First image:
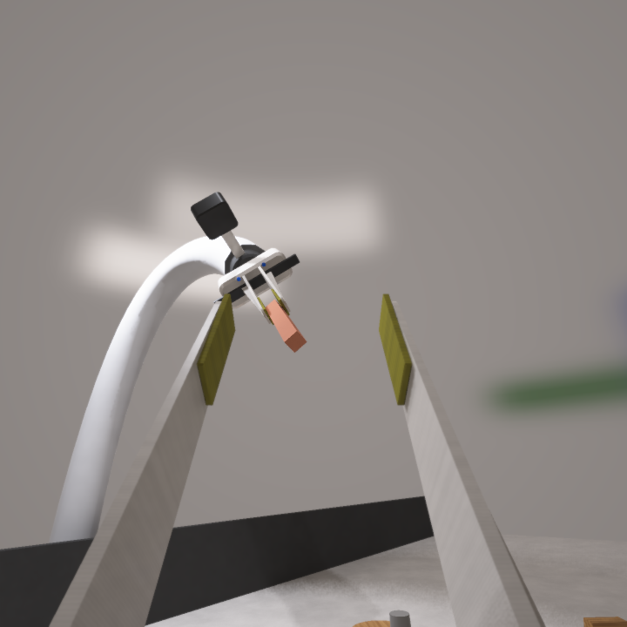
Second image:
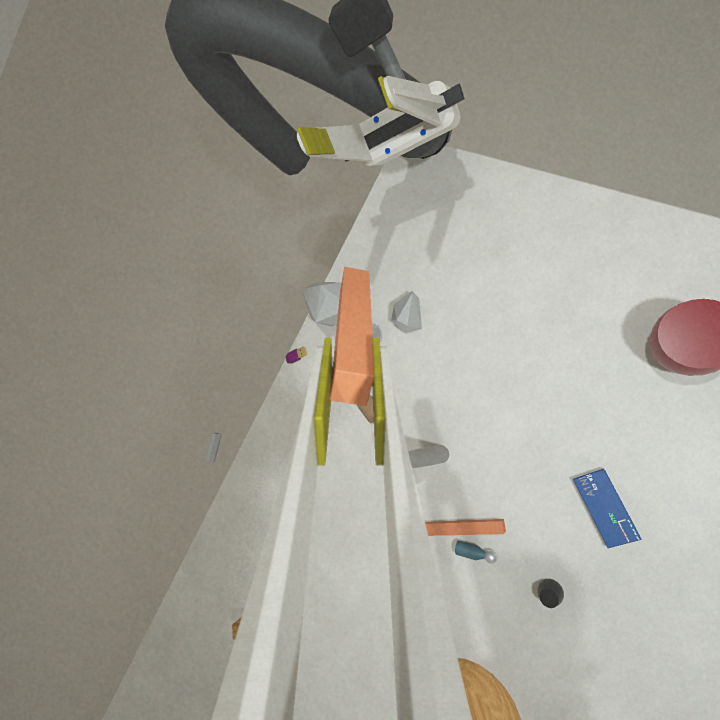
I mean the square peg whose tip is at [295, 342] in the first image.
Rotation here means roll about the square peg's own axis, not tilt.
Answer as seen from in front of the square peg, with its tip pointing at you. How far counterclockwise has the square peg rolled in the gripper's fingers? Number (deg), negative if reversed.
11.0
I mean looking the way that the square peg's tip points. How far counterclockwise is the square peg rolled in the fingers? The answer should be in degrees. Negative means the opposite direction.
-11.0
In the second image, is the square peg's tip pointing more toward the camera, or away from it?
Away
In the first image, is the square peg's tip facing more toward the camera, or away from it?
Toward
